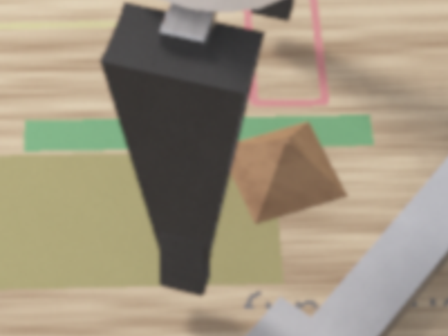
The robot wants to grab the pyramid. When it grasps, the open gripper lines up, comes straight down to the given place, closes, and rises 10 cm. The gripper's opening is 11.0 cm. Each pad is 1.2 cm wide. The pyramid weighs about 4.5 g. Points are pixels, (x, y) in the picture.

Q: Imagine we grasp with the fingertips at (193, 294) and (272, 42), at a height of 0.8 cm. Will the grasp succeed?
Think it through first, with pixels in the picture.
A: Way in: clear.
The fingers overlap it by 0.3 cm from their tips.
They meet a corner or a slope.
That's too steep for friction to hold.
Answer: No.
